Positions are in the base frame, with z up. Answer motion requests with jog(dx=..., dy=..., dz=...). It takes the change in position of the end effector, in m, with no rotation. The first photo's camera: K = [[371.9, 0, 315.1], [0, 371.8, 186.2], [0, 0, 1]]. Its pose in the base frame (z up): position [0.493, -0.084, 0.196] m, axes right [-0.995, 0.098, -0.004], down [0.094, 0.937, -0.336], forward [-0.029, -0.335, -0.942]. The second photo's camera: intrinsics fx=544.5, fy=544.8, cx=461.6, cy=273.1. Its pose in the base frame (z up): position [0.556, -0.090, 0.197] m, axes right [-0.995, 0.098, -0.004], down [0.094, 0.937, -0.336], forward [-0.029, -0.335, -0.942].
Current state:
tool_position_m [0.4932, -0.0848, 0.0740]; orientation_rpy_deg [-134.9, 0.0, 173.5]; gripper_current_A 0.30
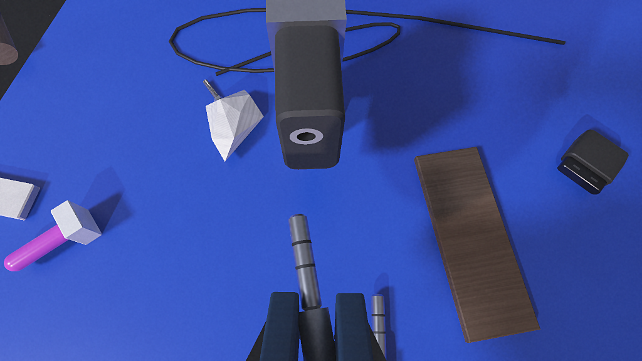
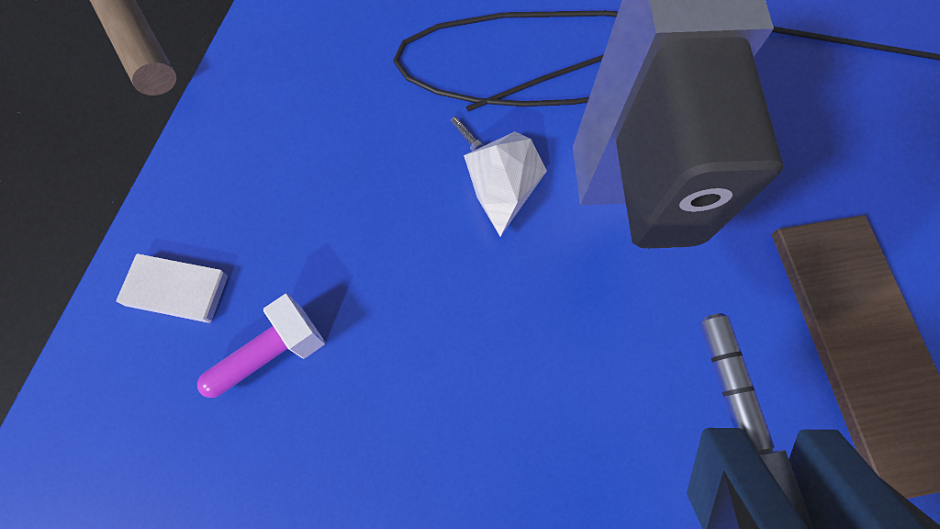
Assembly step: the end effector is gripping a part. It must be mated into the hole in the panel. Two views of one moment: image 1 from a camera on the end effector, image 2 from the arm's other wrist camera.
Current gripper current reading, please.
0.30 A
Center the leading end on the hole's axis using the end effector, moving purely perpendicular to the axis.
jog(dx=-0.0040, dy=0.0002, dz=0.0000)
